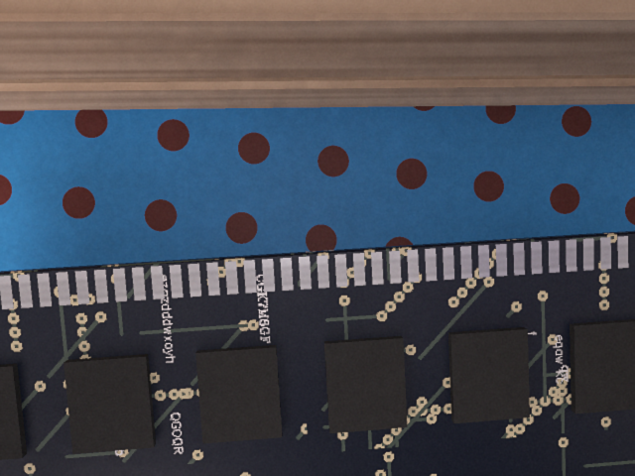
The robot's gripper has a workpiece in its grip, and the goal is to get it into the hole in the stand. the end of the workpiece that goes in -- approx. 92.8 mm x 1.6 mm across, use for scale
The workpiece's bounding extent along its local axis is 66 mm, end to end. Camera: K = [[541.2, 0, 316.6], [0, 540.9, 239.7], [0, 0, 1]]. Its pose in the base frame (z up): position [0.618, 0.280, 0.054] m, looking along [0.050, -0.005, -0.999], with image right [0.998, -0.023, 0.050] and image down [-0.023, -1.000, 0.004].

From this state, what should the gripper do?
Swing the workpiece's back end 5 degrees toward the camera, pivoting on its leading end. Move the workpiece 4 mm toward the camera. Then slide it straight in.
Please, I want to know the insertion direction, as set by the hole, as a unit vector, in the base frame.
[0.00, 1.00, 0.00]
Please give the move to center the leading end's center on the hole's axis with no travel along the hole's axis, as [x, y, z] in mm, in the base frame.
[0.0, 0.0, 4.2]
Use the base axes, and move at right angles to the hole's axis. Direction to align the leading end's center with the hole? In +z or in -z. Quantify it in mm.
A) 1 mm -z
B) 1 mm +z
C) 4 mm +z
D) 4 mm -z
C
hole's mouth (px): (323, 83)
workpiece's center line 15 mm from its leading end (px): (332, 382)
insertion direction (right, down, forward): [-0.02, -1.00, -0.01]
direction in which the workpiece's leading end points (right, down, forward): [-0.06, -0.99, -0.09]
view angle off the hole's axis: 74 degrees
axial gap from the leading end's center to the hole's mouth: 17 mm
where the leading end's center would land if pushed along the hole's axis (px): (321, 93)
